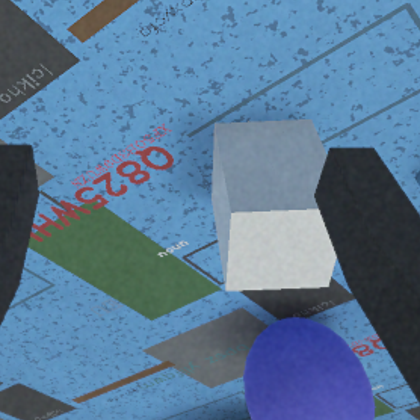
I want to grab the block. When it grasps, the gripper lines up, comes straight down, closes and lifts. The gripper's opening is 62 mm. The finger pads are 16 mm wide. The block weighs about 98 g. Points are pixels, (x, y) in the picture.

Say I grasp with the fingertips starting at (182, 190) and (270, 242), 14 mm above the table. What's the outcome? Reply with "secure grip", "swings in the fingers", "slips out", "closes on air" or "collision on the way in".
slips out
